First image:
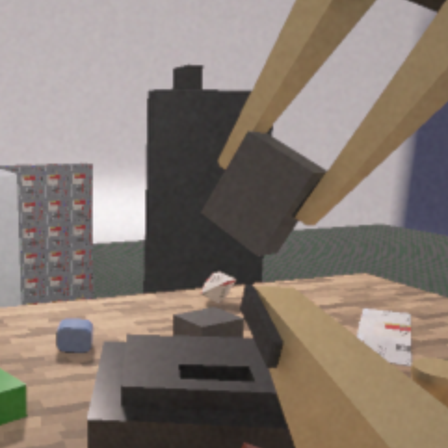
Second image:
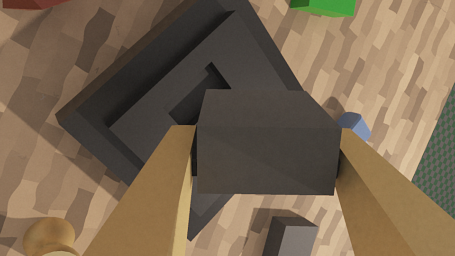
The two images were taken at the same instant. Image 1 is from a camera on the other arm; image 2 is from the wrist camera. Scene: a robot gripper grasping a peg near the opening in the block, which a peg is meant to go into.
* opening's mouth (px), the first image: (215,372)
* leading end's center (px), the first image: (238,232)
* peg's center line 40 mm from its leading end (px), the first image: (286,155)
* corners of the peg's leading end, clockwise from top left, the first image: (200,212), (221,211), (277,253), (257,256)
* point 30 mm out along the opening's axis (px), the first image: (218,317)
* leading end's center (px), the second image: (255,114)
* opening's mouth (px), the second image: (198,97)
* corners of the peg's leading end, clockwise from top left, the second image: (206,89), (306,90), (301,139), (206,137)
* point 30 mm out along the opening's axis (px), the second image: (224,106)
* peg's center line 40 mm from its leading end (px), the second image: (266,158)
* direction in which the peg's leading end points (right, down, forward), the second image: [0.00, -0.31, 0.95]
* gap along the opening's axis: 74.8 mm
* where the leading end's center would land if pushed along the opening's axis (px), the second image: (179,89)
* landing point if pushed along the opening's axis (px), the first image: (229,381)
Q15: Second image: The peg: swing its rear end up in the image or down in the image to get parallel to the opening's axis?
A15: up
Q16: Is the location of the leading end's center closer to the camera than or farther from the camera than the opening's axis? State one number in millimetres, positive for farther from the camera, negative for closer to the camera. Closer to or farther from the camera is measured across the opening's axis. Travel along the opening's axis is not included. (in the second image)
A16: -12.4
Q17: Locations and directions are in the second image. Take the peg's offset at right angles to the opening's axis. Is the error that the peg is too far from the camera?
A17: No
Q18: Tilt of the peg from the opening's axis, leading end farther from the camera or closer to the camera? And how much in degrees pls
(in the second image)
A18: farther, 25 degrees
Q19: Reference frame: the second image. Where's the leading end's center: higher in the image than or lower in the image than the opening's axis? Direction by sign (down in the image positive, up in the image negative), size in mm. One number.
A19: -0.7
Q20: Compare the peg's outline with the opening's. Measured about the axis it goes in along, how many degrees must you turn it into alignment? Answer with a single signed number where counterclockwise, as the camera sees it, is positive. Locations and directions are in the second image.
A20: +39 degrees
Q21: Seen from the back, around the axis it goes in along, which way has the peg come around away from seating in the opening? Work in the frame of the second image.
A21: Clockwise
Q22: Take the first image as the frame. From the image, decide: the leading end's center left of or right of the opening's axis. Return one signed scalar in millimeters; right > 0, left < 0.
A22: +7.1
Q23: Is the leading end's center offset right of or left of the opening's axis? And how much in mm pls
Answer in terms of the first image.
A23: right, 7.1 mm
